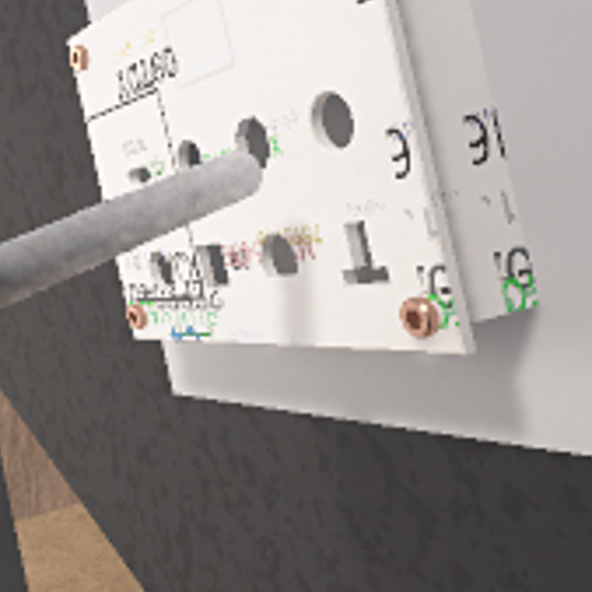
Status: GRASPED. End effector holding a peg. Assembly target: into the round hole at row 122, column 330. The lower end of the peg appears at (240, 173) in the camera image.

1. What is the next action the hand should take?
Tilt the peg's rear end 7° up in the image and 18° away from the camera, pivoting on its leading end. Shift the peg 5 mm up in the image and 7 mm towards the camera. Then guide it straight in.
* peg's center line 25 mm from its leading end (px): (133, 219)
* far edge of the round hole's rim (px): (310, 127)
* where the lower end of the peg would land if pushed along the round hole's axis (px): (308, 158)
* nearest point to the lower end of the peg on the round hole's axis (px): (259, 137)
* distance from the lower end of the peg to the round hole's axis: 8 mm
